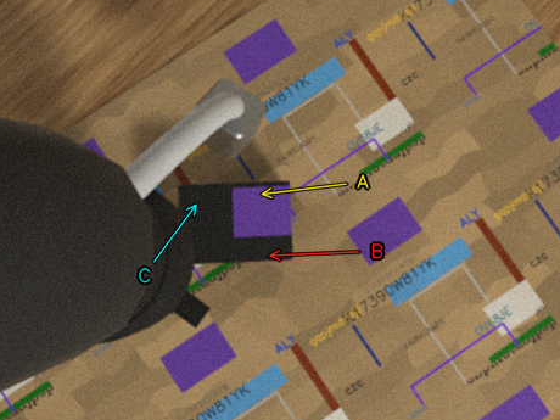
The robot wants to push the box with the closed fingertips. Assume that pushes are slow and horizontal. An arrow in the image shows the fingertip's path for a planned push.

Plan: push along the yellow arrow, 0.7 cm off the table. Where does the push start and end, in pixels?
From (346, 184) to (262, 194)

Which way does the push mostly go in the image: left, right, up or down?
left

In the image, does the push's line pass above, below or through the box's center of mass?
Above it

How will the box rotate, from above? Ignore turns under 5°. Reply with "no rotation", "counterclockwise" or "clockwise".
counterclockwise
